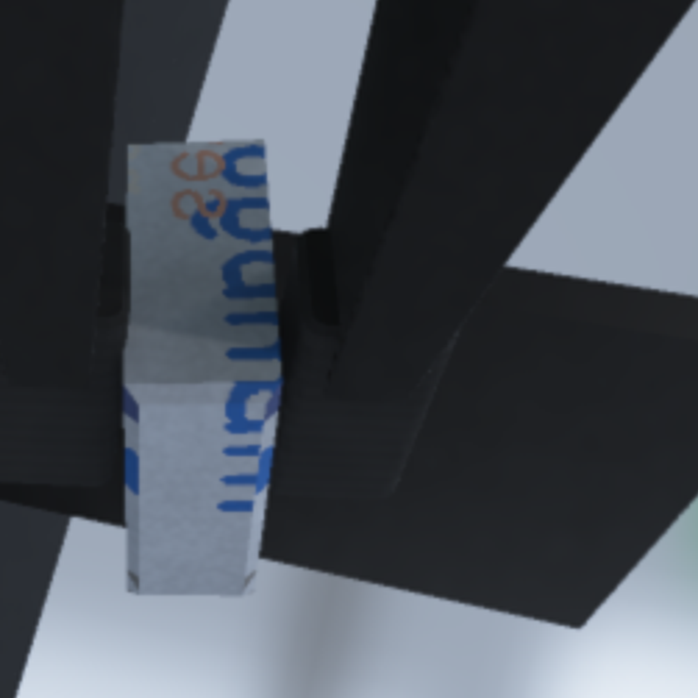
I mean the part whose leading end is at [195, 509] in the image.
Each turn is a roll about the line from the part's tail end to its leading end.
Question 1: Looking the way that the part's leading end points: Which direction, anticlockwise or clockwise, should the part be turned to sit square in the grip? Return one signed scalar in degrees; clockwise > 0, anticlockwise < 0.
-5
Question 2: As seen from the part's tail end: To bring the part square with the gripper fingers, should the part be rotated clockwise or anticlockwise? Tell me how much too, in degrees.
anticlockwise, 5°
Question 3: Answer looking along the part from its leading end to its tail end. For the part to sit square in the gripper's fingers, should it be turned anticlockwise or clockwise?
clockwise
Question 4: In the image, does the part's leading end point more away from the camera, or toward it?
toward
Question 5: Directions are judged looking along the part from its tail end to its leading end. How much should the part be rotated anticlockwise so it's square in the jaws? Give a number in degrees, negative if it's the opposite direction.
5
